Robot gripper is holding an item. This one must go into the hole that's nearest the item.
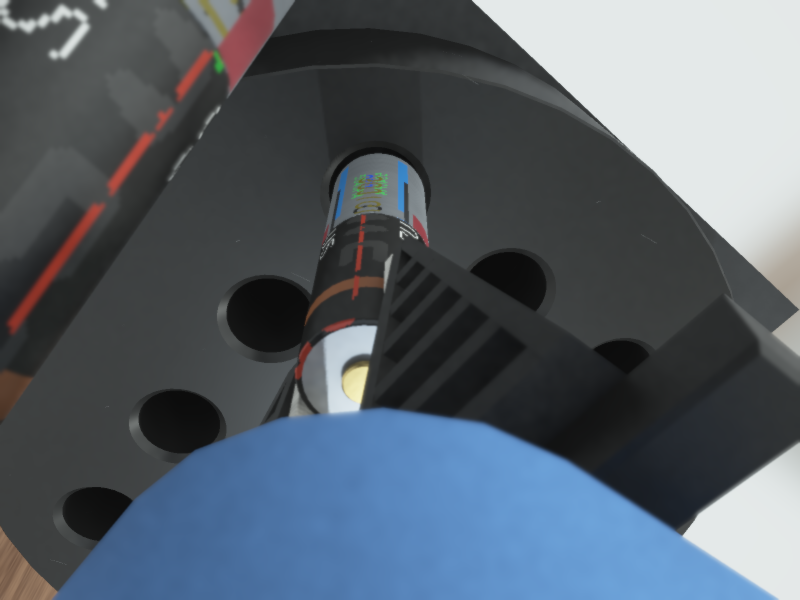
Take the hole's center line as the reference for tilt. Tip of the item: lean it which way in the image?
Left
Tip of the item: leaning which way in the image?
Right
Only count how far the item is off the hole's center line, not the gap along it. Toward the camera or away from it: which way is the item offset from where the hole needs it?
Toward
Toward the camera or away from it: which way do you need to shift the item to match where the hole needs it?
Away
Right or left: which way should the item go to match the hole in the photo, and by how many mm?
Left, 0.7 mm
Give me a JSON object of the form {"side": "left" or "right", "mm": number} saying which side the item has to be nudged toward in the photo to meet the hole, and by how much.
{"side": "left", "mm": 0.7}
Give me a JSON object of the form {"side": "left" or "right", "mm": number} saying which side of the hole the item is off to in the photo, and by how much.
{"side": "right", "mm": 0.7}
